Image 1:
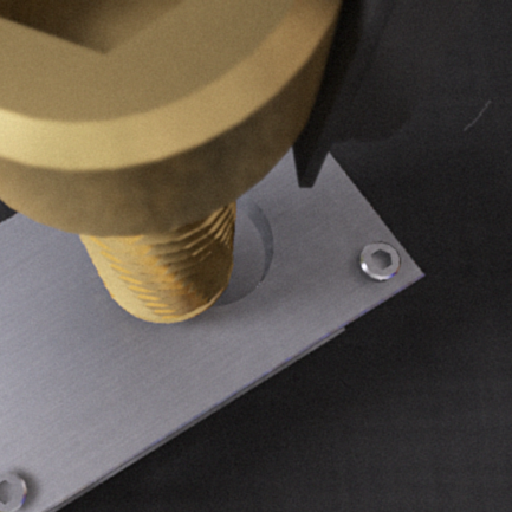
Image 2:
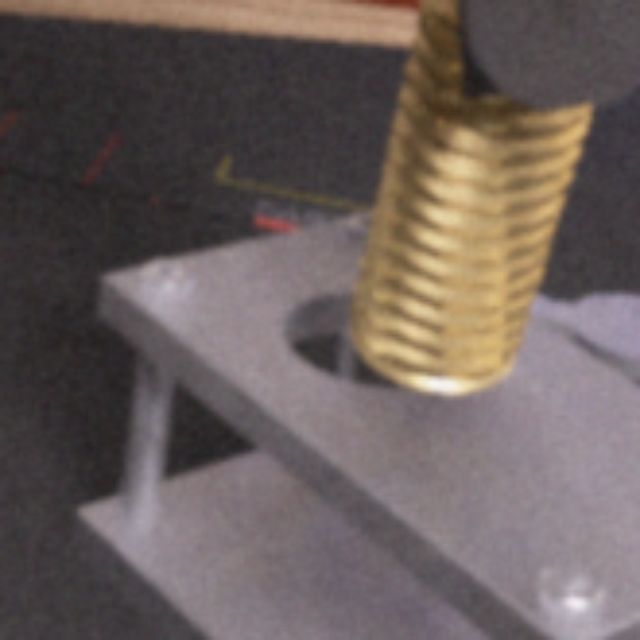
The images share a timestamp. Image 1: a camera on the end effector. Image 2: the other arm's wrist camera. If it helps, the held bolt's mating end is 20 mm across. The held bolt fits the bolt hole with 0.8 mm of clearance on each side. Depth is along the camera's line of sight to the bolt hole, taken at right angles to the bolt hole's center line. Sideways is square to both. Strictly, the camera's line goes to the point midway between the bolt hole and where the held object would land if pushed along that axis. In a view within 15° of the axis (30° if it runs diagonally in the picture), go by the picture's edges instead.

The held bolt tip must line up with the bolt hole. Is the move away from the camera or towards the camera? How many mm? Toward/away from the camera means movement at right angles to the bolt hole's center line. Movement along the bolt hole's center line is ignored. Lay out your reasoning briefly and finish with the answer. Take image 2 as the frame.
Image 2: leading end at (432, 338), bolt hole at (373, 339)
Image 1: leading end at (166, 263), bolt hole at (205, 242)
Let g be the gap along the axis, d the offset away from image 2's camera, and s the offset to the right in image 2
s ≈ 6.7 mm
In image 2 it looks 1.2 mm out along the axis: 0.87 g + 0.49 d - 0.01 s = 1.2
In image 1 it looks -4.2 mm across the axis (right is positive): 0.99 d + 0.16 s = -4.2
Solving: g = 4.5 mm, d = -5.3 mm
Answer: 5.3 mm away
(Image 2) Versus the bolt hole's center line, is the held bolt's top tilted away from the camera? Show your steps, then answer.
Leading end at (432, 338)
30 mm back along its center line: (490, 121)
If it were straight, that would be at (479, 97)
The difference has a component of 18.2 px towards the camera
At about 3.55 px/mm, that's 18.2 / 3.55 = 5.1 mm
Its top leans asin(5.1 / 30) = 10° that way, so its leading end points away from the camera
Answer: No
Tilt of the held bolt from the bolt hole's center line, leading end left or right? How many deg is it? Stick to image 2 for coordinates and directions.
3 deg left
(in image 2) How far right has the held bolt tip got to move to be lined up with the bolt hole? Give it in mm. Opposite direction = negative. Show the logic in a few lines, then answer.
Leading end at (432, 338), bolt hole at (373, 339)
Gap along the axis ≈ 4.4 mm
Pushed straight in, it lands at (425, 372)
Its miss has a component of 57.7 px right
Scale that way ≈ 8.65 px/mm
Offset = 57.7 / 8.65 = 6.7 mm
Answer: -6.7
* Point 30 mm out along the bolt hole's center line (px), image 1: (249, 144)
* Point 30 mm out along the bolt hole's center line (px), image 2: (415, 105)
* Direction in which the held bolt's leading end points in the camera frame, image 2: [-0.18, 0.79, 0.58]
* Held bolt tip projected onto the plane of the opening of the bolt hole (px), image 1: (163, 272)
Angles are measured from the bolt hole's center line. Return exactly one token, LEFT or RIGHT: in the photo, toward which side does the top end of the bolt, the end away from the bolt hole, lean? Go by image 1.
LEFT
